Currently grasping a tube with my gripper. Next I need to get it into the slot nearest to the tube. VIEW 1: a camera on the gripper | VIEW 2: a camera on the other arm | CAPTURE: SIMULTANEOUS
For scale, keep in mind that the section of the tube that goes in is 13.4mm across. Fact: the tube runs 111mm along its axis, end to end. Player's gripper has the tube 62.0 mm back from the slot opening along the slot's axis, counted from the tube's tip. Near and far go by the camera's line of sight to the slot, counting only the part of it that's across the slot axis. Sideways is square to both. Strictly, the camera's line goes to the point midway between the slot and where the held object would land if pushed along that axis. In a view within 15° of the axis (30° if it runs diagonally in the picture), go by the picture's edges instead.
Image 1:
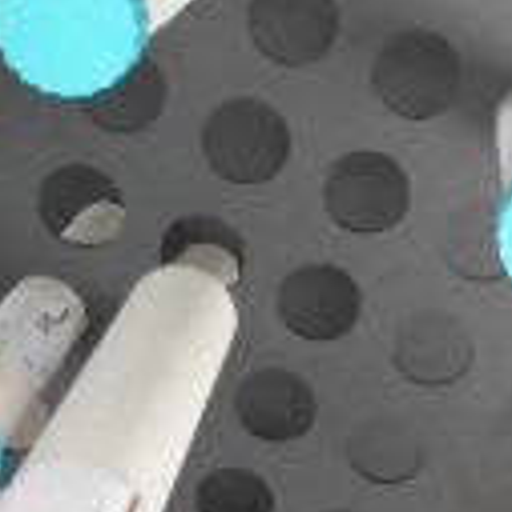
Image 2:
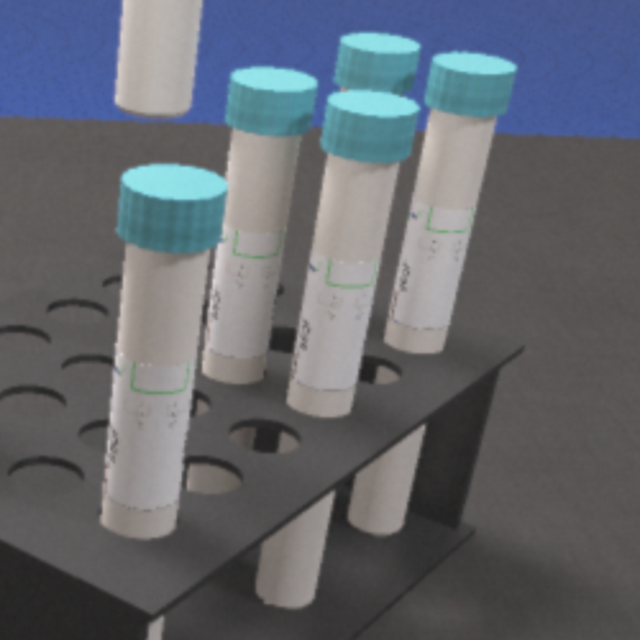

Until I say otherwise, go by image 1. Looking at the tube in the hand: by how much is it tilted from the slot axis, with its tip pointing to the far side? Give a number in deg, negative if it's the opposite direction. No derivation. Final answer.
0.0

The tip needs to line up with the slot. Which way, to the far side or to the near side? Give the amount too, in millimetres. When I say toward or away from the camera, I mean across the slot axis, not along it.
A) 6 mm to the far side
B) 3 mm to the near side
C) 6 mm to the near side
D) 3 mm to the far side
C

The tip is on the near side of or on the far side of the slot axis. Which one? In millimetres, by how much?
6 mm to the far side

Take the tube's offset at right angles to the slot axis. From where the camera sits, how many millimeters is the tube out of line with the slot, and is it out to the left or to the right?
4 mm, to the right
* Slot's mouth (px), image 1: (245, 141)
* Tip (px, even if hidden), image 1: (183, 313)
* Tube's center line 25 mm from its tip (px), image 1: (143, 392)
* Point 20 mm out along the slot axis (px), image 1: (228, 172)
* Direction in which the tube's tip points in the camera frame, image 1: [0.00, -0.41, 0.91]
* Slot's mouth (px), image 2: (114, 436)
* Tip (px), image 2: (152, 108)
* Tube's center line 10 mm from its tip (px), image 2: (157, 50)
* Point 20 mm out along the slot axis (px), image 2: (123, 343)
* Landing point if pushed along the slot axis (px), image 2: (122, 419)
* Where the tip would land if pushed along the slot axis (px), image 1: (249, 184)
